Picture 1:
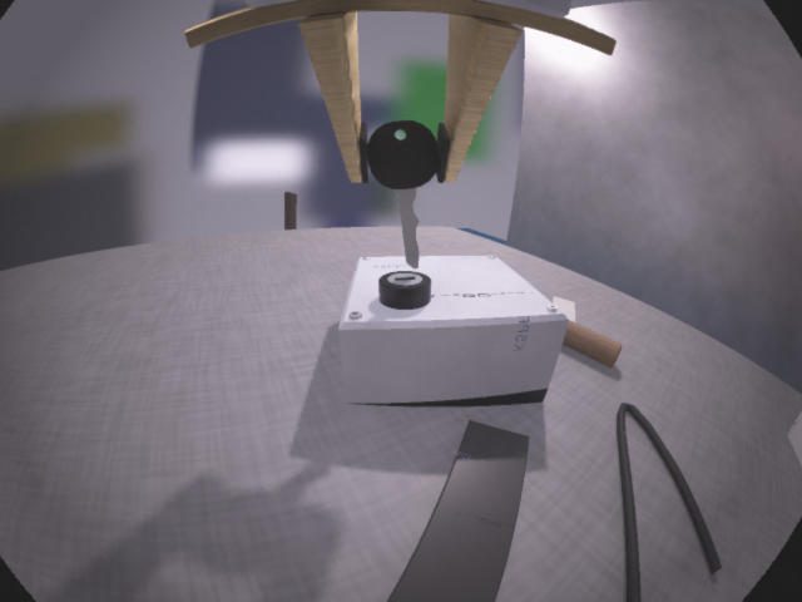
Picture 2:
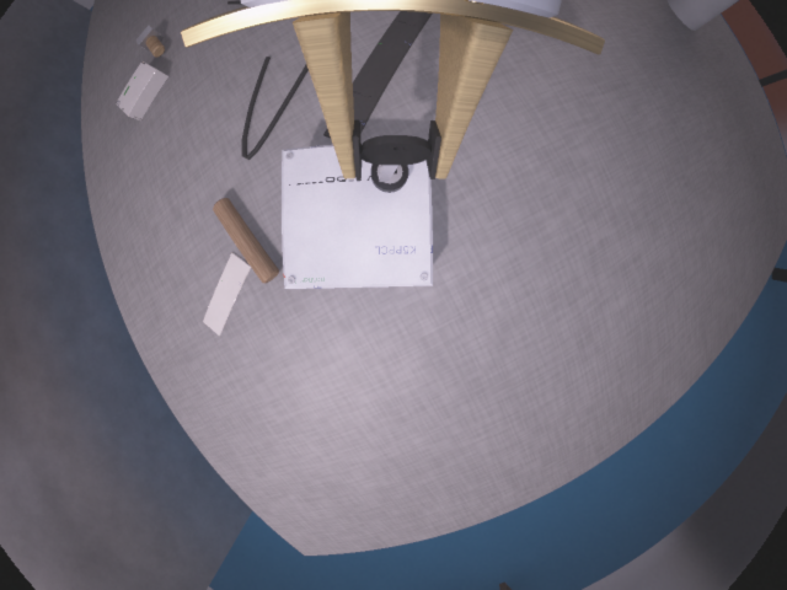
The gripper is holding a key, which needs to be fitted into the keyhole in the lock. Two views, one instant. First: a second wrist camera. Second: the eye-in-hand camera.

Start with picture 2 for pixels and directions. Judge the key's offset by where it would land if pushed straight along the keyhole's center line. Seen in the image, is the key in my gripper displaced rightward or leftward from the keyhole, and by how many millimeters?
Leftward, 5 mm
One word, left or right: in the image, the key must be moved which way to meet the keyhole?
right
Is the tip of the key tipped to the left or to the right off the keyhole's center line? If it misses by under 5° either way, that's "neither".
left
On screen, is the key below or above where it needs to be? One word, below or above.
below
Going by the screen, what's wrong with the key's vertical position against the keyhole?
It's low
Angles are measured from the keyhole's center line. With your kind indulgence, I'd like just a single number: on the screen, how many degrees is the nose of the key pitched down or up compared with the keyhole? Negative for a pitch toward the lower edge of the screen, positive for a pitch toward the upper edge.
-2°
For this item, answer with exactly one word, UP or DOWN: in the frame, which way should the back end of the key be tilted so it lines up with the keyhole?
DOWN
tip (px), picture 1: (415, 267)
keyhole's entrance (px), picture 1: (405, 278)
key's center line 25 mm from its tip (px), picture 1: (409, 204)
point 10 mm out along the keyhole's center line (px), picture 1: (405, 253)
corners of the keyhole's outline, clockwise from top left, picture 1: (394, 277), (415, 277), (415, 279), (394, 280)
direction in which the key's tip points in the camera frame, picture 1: [0.13, 0.91, 0.39]
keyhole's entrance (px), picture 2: (389, 171)
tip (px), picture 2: (381, 179)
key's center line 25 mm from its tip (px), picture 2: (388, 166)
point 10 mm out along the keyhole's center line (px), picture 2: (390, 166)
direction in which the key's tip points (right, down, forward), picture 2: [-0.12, -0.11, 0.99]
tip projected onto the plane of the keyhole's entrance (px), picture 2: (381, 181)
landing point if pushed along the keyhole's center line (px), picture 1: (415, 274)
